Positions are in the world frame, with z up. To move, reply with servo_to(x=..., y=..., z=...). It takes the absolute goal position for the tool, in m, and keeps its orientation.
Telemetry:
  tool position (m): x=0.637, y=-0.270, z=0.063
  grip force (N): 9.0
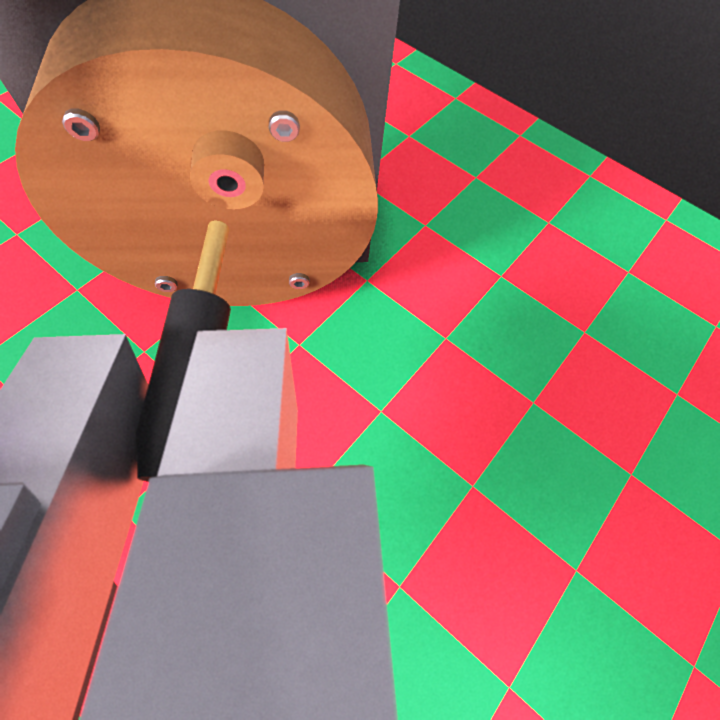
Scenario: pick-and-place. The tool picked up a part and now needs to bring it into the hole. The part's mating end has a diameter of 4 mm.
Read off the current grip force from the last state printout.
9.0 N
